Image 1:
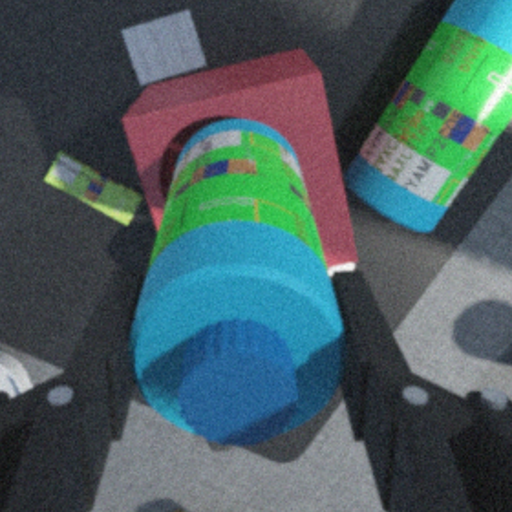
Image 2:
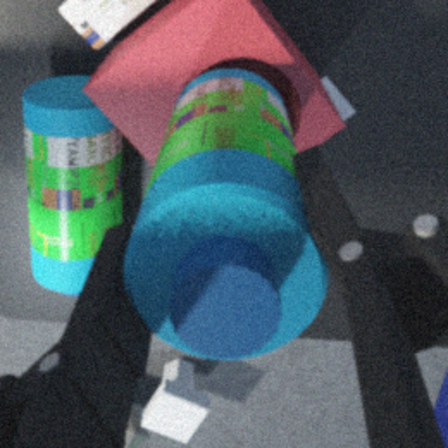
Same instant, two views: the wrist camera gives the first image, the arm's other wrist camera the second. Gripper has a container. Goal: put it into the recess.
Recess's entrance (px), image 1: (222, 177)
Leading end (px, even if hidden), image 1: (237, 176)
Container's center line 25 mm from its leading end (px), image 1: (237, 201)
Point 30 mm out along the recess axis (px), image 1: (220, 204)
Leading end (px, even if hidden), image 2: (229, 122)
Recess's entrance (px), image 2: (241, 114)
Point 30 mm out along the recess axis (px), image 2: (244, 141)
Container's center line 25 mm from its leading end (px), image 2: (229, 143)
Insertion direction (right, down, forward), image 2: [0.00, -0.32, 0.95]
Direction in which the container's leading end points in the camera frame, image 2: [0.02, -0.28, 0.96]
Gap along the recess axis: 1.3 mm
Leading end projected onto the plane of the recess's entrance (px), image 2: (229, 121)
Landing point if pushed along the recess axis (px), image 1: (237, 175)
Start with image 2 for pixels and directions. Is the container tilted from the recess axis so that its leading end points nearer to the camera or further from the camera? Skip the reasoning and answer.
Further
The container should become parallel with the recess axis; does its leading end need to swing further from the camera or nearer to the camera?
Nearer
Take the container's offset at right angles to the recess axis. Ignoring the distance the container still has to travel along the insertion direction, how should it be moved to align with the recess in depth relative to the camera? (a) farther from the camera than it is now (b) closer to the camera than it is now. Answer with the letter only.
b
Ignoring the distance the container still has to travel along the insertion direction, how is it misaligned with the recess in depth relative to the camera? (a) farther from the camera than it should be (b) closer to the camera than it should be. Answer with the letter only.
a
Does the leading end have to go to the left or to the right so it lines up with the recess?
Right
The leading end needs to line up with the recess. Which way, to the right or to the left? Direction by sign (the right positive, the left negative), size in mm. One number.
6.0
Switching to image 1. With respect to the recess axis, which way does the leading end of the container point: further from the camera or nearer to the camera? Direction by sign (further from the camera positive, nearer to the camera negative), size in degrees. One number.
-3
